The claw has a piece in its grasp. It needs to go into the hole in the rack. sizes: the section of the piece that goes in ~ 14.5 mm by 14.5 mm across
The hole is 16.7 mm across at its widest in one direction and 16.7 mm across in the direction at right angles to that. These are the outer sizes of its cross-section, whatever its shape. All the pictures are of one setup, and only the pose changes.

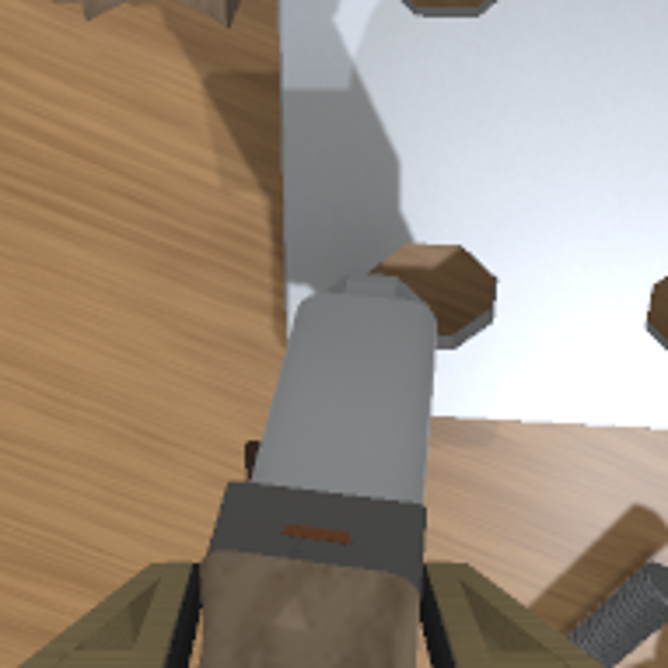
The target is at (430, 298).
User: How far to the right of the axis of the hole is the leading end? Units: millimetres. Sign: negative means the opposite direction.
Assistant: -7.4
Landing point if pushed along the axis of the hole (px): (373, 296)

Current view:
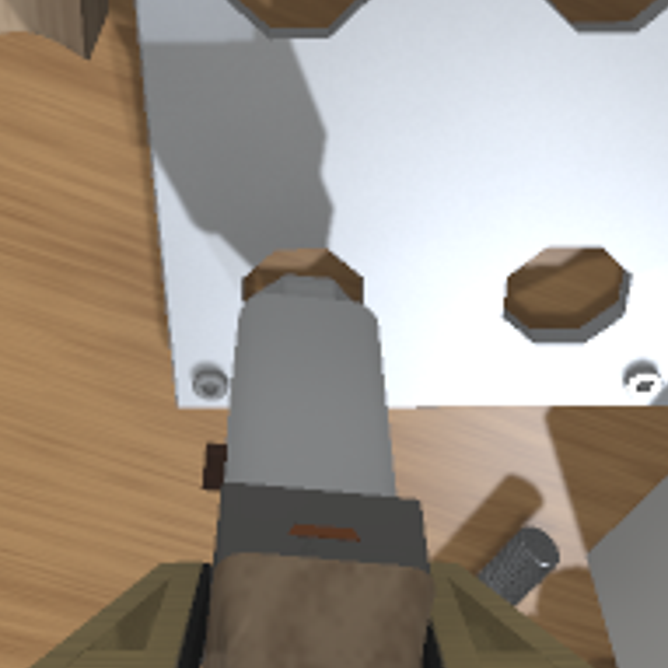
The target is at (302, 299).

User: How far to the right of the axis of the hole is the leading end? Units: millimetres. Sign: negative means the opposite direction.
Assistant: -0.1

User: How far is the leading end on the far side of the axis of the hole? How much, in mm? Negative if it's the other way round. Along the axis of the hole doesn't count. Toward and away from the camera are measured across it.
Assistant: -3.3
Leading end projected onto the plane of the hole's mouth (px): (301, 279)

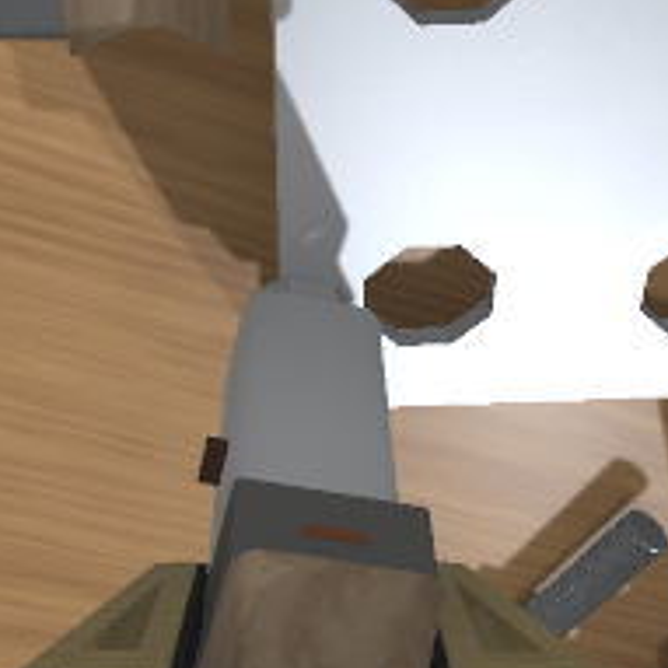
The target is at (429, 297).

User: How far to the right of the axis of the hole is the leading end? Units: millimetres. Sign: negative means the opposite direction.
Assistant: -16.7

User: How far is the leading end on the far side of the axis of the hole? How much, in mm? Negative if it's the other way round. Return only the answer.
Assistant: 0.1
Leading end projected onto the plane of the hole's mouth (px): (299, 316)

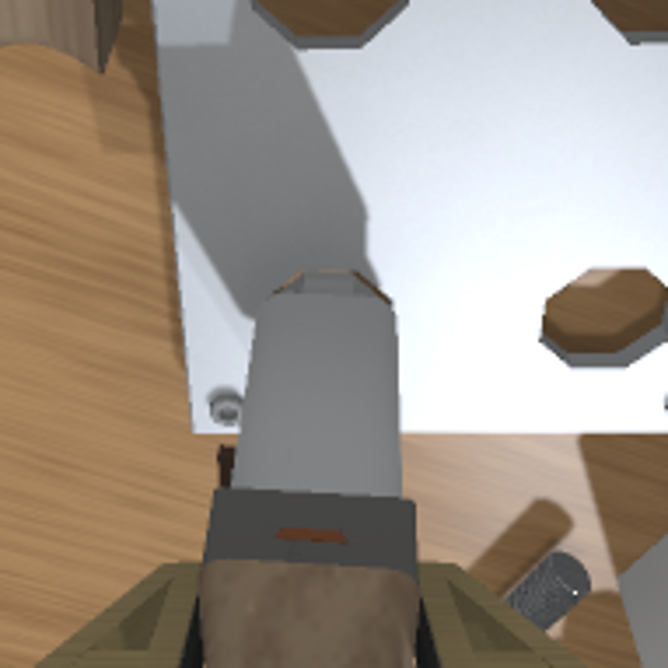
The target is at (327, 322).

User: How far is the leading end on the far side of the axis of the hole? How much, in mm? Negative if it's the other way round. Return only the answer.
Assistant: -1.6
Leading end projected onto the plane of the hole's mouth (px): (327, 312)

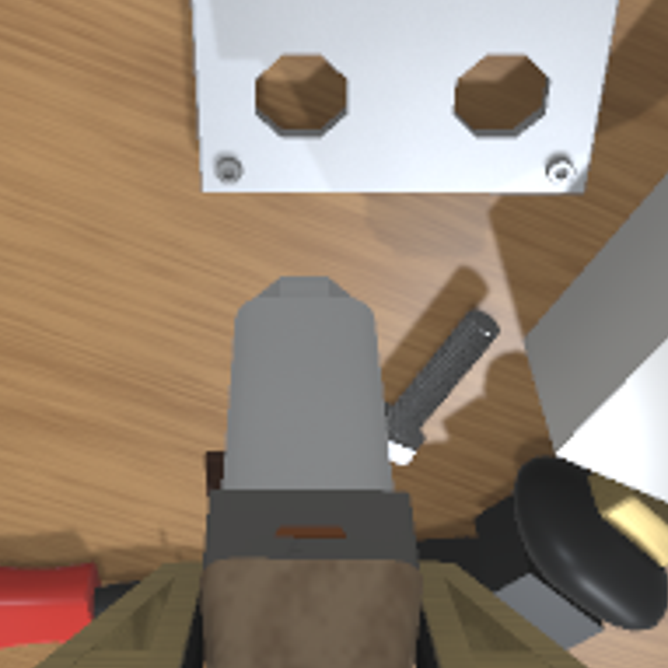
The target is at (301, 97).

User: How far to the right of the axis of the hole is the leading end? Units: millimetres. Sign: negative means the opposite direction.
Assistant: 0.0

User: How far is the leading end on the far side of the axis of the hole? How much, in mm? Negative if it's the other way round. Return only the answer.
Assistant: 0.0
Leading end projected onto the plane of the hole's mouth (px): (301, 97)

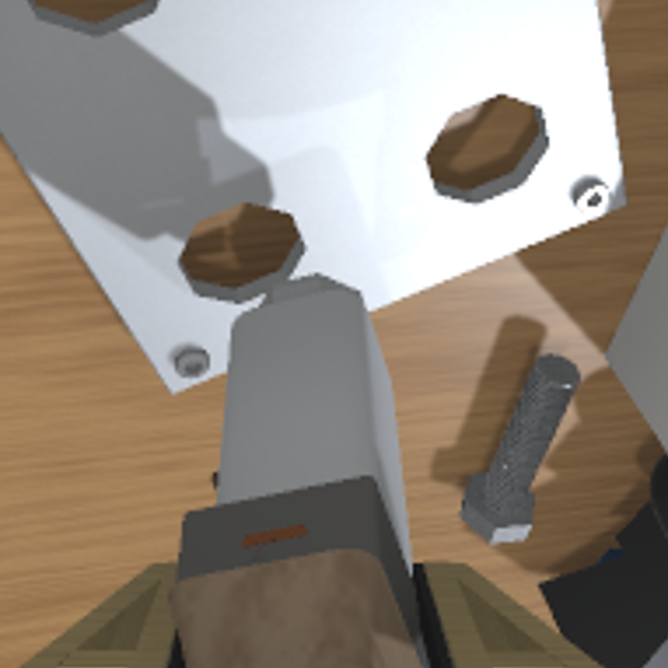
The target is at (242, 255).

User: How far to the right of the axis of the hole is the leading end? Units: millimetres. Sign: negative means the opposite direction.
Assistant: 5.9

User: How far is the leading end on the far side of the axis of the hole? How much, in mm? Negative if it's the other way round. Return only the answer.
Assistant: 3.3
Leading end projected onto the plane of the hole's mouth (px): (289, 258)
